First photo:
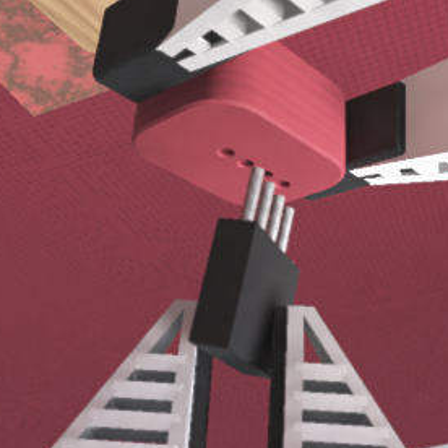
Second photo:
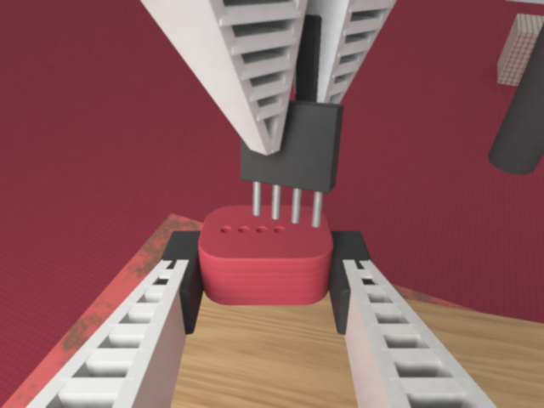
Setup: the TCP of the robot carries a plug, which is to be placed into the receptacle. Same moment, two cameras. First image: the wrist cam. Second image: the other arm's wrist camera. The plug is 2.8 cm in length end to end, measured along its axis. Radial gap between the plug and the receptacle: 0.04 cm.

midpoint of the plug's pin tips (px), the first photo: (273, 190)
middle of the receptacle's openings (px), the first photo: (255, 169)
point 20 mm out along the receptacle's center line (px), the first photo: (248, 272)
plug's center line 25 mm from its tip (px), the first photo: (239, 345)
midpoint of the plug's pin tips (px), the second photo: (285, 219)
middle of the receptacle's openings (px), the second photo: (252, 229)
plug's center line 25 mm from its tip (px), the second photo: (291, 113)
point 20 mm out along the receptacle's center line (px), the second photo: (250, 165)
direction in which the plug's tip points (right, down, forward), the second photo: [-0.04, 0.94, 0.34]
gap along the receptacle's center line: 11.6 mm
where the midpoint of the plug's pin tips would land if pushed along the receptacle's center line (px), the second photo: (284, 257)
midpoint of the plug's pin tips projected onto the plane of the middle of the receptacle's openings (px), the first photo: (276, 127)

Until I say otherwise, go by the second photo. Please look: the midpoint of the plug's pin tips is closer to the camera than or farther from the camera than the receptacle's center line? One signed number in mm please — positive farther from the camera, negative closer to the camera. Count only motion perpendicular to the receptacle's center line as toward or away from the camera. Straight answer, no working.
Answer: -12.9

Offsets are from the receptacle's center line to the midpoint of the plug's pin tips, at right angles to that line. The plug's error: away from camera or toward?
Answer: Toward the camera.

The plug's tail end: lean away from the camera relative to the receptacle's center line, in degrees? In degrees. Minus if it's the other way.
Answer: 10

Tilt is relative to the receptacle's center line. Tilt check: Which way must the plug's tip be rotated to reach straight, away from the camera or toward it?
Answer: The tip must be rotated 10° away from the camera.

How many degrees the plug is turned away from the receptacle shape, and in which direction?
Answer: 23° clockwise

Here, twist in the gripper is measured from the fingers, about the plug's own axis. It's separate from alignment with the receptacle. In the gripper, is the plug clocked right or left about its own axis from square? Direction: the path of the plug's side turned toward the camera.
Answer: right

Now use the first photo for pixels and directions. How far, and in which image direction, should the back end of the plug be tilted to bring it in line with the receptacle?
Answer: 9° to the right
